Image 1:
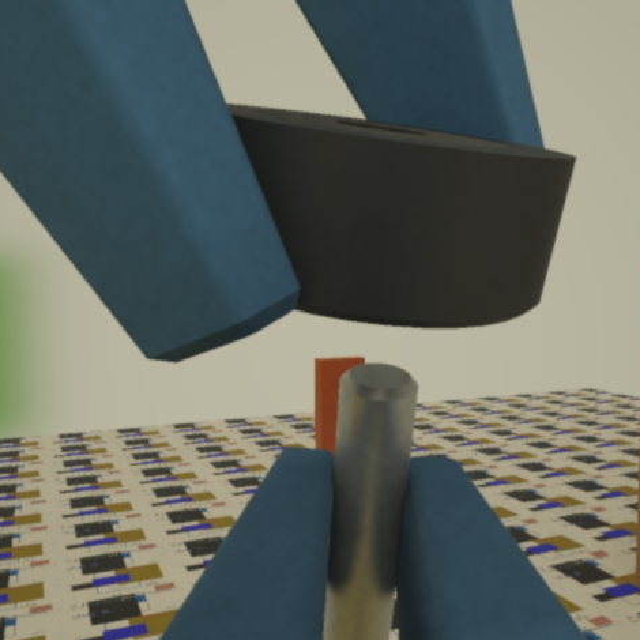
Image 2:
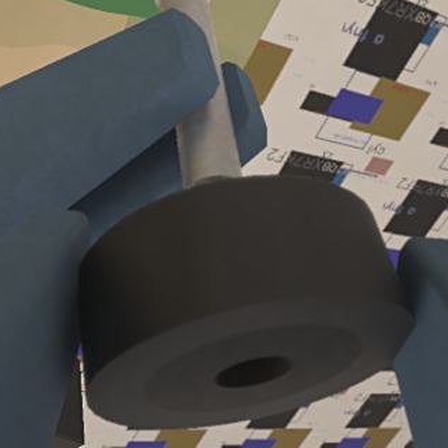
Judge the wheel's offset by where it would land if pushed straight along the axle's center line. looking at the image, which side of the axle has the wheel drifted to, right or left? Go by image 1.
left
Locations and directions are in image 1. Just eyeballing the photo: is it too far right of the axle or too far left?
It's too far left.
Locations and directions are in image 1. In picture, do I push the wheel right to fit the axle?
Yes
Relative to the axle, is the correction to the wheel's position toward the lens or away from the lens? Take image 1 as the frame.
Toward the lens
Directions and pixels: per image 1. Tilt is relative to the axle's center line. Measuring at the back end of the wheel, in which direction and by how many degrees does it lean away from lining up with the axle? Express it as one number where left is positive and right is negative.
-4°
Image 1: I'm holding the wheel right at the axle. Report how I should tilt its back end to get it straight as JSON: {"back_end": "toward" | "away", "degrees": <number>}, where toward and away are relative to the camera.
{"back_end": "toward", "degrees": 2}
